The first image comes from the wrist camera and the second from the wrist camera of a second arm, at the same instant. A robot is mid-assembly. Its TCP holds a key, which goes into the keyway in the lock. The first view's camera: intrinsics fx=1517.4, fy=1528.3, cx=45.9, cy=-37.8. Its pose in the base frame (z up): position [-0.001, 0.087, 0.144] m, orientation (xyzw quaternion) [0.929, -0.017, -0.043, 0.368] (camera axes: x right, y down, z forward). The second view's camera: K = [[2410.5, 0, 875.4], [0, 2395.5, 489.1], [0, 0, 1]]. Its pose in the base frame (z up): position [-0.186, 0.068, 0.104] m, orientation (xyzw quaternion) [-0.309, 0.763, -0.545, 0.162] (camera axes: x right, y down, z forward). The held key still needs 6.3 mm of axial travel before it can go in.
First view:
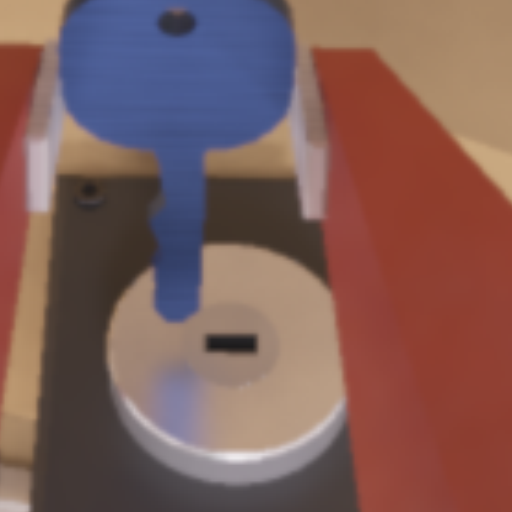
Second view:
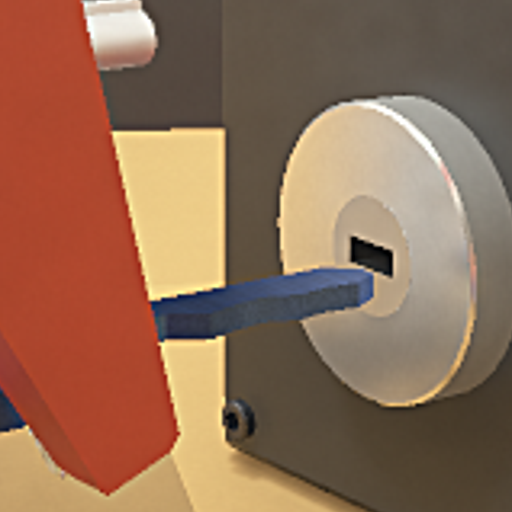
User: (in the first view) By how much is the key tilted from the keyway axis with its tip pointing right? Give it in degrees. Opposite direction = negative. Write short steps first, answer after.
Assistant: Tip at x=174, y=314
50 mm back along its center line: x=176, y=32
If it were straight, that would be at x=171, y=37
The difference has a component of 4.6 px right
At about 9.64 px/mm, that's 4.6 / 9.64 = 0.5 mm
Its rear end leans asin(0.5 / 50) = 1° that way, so its tip points left
Final answer: -1
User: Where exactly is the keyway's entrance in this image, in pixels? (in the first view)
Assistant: x=230, y=343
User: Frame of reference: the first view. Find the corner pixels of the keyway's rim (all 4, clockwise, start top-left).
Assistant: x=203, y=333, x=257, y=334, x=258, y=354, x=204, y=353
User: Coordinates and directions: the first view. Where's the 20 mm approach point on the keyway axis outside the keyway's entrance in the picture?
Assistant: x=234, y=249
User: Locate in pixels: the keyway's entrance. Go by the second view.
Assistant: x=371, y=256
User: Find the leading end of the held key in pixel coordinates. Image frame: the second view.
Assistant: x=366, y=283
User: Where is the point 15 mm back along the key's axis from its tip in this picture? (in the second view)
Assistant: x=238, y=309
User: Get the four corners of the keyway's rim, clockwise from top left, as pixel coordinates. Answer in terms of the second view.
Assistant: x=350, y=234, x=393, y=250, x=392, y=278, x=350, y=261
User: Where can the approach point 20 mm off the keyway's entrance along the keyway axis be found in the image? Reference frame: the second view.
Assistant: x=205, y=286
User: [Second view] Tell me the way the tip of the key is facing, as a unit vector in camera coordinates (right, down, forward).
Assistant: [0.66, -0.23, 0.72]
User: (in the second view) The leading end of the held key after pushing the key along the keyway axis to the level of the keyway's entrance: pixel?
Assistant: x=416, y=273
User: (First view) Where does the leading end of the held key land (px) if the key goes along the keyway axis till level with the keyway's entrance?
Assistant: x=174, y=342
